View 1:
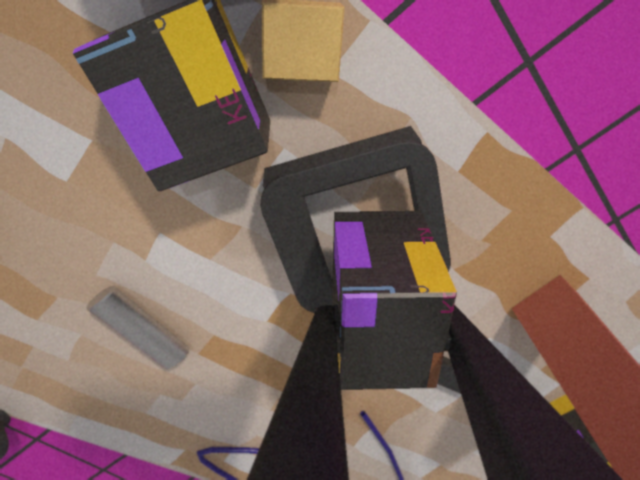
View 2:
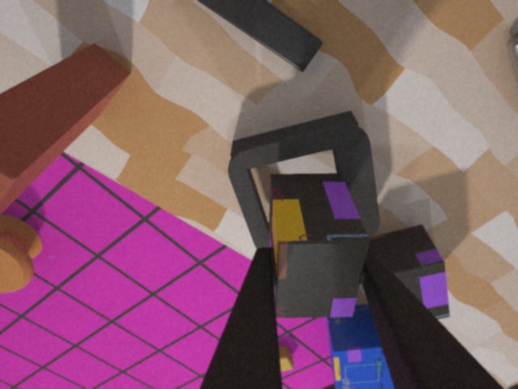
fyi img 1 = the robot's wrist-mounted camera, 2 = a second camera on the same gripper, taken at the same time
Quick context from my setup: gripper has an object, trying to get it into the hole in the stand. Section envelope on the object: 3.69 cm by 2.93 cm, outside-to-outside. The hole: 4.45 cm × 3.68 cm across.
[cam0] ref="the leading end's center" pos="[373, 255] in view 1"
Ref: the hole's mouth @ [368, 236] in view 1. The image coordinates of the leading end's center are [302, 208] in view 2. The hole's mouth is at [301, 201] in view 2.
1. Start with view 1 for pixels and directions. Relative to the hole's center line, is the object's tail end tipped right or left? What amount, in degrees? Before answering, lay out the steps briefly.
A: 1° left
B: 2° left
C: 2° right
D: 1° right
Leading end at [373, 255]
30 mm back along its center line: [386, 312]
If it were straight, that would be at [390, 311]
The difference has a component of 3.7 px left
At about 3.33 px/mm, that's 3.7 / 3.33 = 1.1 mm
Its tail end leans asin(1.1 / 30) = 2° that way, so its leading end points right
So: B
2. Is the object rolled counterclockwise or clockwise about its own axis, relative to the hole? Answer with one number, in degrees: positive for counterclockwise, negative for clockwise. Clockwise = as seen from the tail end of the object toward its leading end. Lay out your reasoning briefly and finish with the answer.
Across its leading end, its midline runs from [334, 255] to [412, 254]
Matched to the hole, that would run from [336, 264] to [411, 245]
So it's rolled about 16° clockwise
So: -16
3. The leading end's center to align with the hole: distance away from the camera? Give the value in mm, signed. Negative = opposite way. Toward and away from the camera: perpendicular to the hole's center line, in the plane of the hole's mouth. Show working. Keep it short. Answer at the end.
View 1: leading end at [373, 255], hole at [368, 236]
View 2: leading end at [302, 208], hole at [301, 201]
Let g be the gap along the axis, d the offset away from view 1's camera, and s the offset to the right in view 1
s ≈ -0.2 mm
In view 1 it looks 7.0 mm out along the axis: 0.55 g + 0.83 d = 7.0
In view 2 it looks 3.4 mm out along the axis: 0.57 g - 0.82 d + 0.09 s = 3.4
Solving: g = 9.3 mm, d = 2.3 mm
So: -2.3
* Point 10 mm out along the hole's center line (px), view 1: [373, 251]
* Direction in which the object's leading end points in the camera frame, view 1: [-0.03, -0.54, 0.84]
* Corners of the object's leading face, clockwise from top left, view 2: [271, 174], [338, 173], [329, 239], [270, 240]
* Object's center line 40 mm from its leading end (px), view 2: [316, 274]
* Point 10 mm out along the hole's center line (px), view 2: [303, 214]
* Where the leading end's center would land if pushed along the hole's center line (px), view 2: [300, 197]
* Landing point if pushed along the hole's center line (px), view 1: [369, 241]
